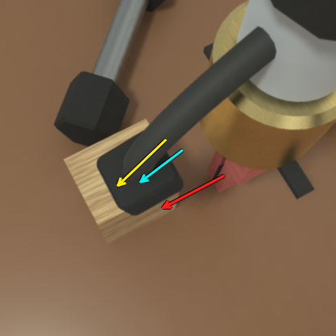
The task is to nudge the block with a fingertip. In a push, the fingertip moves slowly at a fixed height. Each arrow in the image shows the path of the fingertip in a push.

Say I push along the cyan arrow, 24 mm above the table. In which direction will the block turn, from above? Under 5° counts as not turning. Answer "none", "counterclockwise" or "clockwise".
none
